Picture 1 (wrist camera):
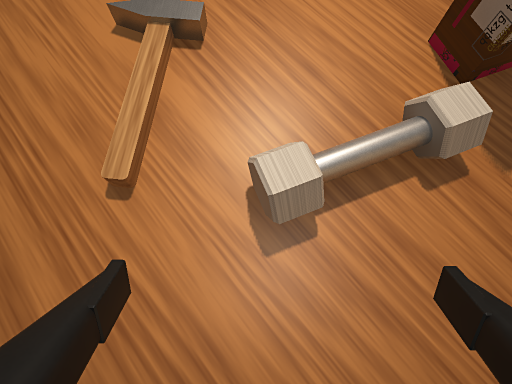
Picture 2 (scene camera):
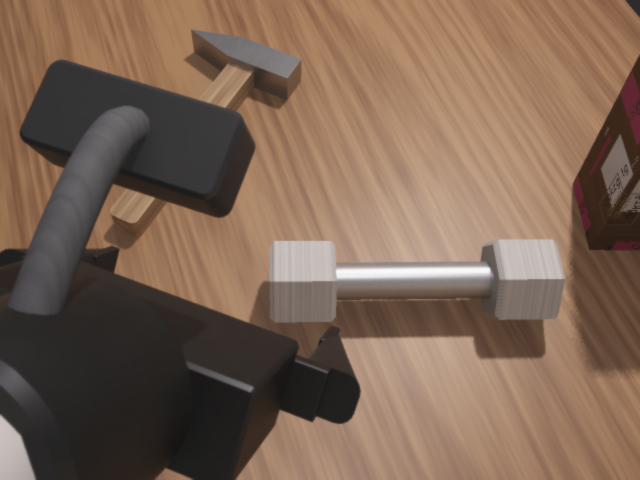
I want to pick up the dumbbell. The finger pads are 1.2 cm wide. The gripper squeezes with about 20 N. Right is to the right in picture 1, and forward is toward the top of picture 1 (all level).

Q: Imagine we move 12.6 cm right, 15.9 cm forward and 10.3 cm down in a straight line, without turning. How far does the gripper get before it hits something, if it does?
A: About 17.5 cm
